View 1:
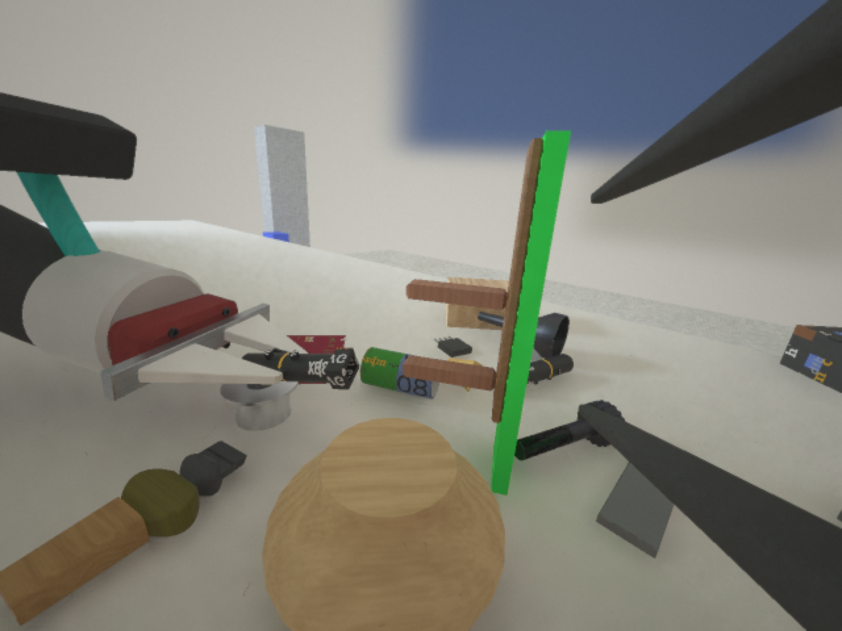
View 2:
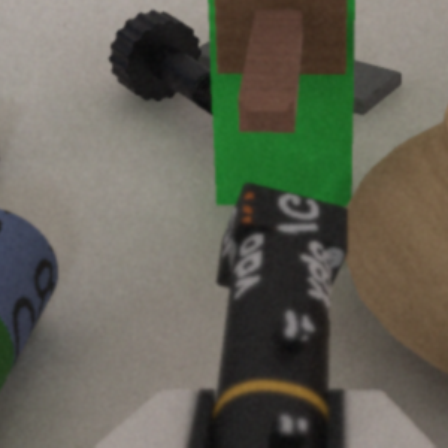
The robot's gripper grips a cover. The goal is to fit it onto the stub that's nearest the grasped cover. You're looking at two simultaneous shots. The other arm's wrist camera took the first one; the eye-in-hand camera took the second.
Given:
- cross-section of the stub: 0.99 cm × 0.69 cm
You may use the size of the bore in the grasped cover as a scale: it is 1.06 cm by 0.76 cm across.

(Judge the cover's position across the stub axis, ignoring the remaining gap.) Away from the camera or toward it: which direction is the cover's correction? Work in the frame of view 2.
Toward the camera.
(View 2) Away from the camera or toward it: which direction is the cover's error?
Away from the camera.
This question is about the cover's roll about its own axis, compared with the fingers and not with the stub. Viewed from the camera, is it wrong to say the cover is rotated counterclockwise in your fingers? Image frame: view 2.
Yes
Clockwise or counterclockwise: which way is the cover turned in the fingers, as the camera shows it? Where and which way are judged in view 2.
clockwise
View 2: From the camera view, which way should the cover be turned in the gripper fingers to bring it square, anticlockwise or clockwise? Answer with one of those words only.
anticlockwise
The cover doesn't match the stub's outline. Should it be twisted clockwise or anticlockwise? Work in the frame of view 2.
anticlockwise
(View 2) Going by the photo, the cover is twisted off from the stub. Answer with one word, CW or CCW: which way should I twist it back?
CCW
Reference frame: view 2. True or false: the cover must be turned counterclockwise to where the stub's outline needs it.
True
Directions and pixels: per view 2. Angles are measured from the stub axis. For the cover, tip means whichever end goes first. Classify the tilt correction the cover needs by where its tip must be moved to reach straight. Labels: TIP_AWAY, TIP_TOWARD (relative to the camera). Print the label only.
TIP_AWAY
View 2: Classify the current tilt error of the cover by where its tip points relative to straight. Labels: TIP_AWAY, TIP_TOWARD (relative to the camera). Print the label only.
TIP_TOWARD
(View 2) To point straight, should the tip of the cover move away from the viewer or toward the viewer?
away
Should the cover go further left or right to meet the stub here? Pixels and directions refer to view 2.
left
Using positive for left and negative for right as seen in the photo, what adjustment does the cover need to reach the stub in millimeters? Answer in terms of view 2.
+4.9 mm
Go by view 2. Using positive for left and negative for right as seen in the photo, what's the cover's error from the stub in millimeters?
-4.9 mm
